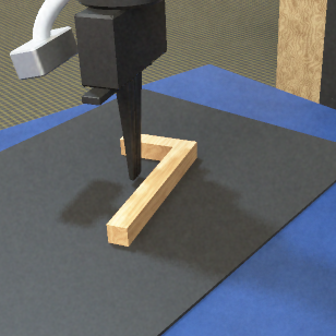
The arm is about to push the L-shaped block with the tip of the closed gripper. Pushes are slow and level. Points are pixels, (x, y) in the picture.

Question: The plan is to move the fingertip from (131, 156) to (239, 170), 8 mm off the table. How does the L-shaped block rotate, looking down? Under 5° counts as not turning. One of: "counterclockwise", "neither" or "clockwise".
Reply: clockwise
